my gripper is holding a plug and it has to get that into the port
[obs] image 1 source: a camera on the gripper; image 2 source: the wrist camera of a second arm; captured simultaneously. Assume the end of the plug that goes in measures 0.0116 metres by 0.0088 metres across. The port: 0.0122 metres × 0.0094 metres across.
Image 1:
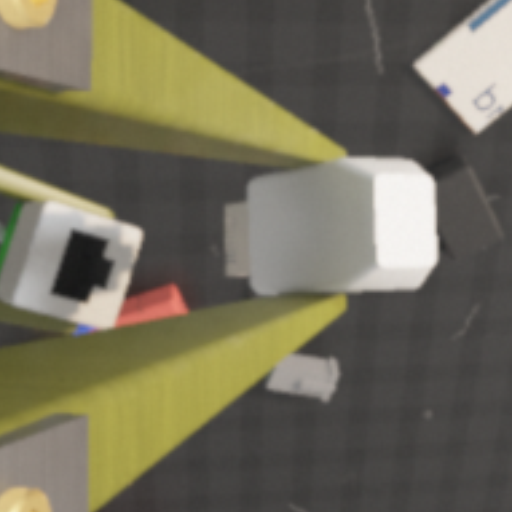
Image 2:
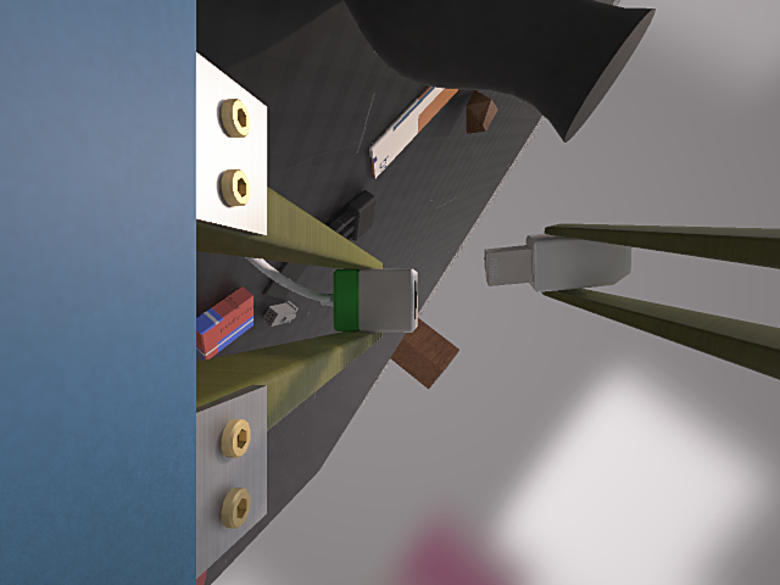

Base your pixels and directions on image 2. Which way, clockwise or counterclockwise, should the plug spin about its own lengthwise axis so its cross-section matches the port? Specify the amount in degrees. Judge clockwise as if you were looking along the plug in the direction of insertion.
clockwise, 18°
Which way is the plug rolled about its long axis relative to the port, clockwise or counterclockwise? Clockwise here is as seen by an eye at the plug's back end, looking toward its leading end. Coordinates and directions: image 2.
counterclockwise
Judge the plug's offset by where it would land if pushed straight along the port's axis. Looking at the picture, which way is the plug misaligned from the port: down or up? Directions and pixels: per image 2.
Up
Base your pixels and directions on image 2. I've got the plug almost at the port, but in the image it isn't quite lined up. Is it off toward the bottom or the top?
top
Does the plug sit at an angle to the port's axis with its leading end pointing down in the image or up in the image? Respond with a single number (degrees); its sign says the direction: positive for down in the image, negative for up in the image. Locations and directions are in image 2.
5
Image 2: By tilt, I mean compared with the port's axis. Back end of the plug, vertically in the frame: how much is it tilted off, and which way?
5°, up
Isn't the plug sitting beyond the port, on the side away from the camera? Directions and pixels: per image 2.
Yes
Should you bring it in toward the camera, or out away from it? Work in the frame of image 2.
In toward the camera
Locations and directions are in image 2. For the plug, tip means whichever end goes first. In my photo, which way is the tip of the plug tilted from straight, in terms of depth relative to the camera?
Toward the camera
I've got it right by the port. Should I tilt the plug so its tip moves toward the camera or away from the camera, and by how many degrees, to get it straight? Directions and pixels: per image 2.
Tip away from the camera, 2°
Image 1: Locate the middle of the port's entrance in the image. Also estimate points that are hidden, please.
[79, 266]
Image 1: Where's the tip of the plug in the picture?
[242, 240]
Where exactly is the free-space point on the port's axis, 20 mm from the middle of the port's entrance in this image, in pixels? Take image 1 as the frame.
[114, 272]
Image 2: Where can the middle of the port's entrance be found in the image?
[415, 300]
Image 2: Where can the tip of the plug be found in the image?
[486, 267]
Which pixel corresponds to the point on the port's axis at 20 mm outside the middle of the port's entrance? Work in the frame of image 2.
[480, 300]
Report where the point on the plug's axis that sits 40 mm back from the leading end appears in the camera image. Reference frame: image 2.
[606, 255]
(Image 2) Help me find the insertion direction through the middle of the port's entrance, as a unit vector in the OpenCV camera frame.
[-0.99, 0.00, 0.13]
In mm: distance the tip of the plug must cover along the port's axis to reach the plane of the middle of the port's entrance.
23.2 mm
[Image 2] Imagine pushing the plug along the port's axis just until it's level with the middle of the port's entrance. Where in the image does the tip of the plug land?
[419, 268]
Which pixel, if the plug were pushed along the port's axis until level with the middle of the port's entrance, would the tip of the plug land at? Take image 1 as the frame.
[191, 237]
